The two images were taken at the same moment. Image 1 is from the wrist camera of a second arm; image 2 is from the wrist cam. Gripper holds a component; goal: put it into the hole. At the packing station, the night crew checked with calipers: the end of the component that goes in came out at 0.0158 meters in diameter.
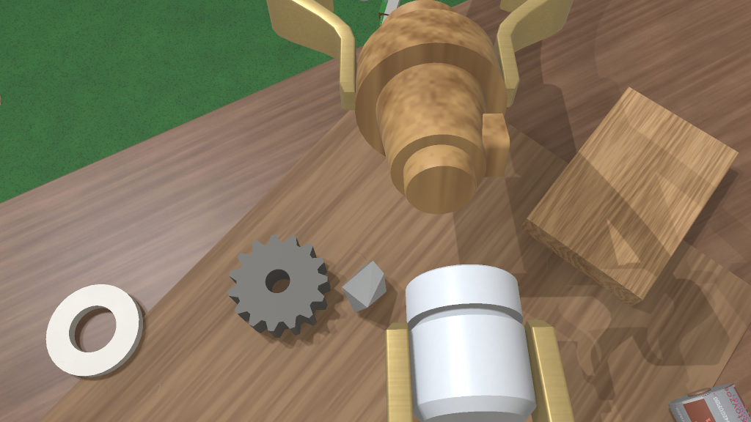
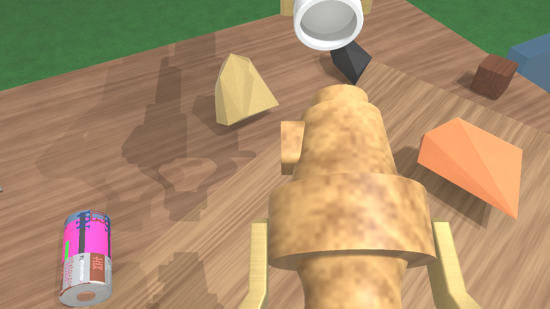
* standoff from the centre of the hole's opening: 25 mm
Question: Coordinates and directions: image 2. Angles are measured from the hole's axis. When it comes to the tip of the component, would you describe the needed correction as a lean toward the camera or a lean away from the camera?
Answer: Away
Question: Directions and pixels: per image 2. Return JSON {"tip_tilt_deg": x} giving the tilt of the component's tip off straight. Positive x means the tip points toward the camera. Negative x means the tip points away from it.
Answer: {"tip_tilt_deg": 11}
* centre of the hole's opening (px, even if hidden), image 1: [460, 287]
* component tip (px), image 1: [440, 191]
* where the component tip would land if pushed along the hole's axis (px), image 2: [331, 38]
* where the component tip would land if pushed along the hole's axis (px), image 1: [450, 298]
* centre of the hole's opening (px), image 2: [328, 24]
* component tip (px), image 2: [338, 99]
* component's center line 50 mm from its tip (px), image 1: [424, 63]
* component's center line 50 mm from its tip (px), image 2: [351, 288]
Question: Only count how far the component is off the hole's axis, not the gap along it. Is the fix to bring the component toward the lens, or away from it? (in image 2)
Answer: Toward the lens, 6 mm.
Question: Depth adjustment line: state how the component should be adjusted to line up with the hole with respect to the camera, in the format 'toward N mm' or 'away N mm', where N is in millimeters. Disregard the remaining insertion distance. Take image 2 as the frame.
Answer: toward 6 mm
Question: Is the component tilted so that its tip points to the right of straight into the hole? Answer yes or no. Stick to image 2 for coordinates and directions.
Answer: yes
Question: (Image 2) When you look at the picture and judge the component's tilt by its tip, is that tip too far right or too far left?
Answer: The tip is too far right.
